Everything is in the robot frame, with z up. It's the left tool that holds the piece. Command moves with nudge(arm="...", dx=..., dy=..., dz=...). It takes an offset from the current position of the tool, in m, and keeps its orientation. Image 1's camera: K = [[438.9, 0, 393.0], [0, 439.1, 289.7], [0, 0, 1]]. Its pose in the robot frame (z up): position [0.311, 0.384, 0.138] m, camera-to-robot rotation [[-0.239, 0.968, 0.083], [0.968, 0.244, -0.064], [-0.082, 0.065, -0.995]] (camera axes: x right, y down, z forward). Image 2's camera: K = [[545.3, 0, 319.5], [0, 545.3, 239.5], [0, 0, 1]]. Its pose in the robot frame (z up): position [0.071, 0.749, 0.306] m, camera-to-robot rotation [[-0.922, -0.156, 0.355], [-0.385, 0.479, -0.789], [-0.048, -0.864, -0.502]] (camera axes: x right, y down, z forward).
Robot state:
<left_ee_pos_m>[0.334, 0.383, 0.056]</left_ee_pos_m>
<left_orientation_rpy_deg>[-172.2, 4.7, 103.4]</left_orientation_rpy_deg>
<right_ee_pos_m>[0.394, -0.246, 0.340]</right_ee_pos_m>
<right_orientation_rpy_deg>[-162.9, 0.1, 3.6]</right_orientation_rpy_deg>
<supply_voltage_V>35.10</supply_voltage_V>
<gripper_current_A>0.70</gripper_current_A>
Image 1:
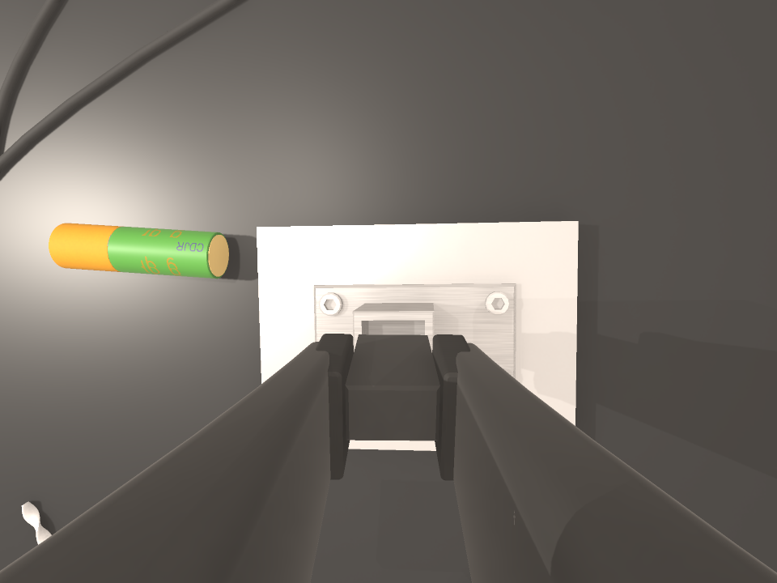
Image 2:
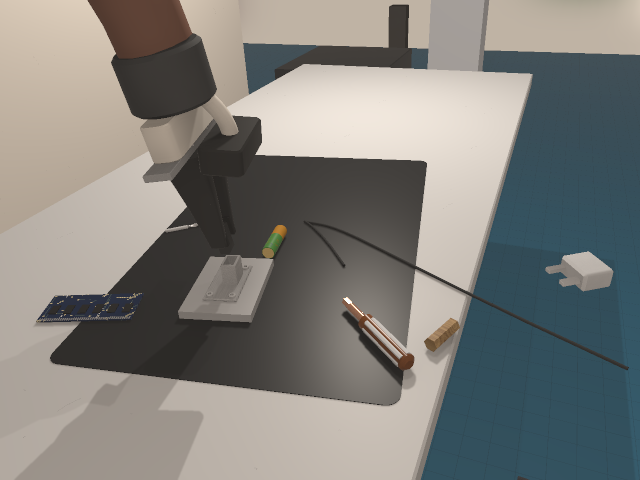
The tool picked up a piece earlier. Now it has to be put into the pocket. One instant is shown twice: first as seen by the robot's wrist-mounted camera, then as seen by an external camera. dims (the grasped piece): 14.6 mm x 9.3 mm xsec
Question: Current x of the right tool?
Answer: 0.394 m

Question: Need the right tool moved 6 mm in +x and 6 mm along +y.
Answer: nudge(arm="right", dx=0.006, dy=0.006, dz=0.000)

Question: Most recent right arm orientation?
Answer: [-162.9, 0.1, 3.6]
